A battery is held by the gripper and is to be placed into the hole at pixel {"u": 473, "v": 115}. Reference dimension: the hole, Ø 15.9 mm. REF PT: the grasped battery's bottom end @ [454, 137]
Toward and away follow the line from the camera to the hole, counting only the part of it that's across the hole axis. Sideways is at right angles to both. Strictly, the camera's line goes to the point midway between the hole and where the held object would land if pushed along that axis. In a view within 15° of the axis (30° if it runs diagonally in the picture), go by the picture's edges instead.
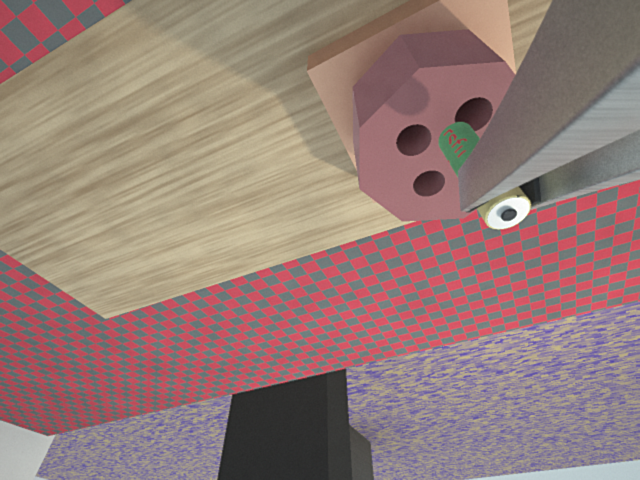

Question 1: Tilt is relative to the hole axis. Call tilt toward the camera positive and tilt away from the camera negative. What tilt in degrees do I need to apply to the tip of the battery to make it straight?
-3°
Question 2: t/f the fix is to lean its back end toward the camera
true
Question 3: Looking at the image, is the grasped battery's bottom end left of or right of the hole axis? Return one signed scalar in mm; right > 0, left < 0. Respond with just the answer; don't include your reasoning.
-10.5
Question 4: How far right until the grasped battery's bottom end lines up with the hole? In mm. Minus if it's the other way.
10.5
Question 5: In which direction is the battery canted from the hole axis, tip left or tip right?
Left
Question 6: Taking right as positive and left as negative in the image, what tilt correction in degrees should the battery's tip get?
3°
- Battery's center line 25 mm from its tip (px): [478, 170]
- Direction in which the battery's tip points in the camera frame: [-0.07, -0.70, 0.71]
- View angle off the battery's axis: 37 degrees
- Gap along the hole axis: 9.9 mm
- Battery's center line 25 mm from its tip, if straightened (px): [473, 170]
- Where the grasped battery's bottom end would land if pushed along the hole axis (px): [448, 126]
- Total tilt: 4 degrees
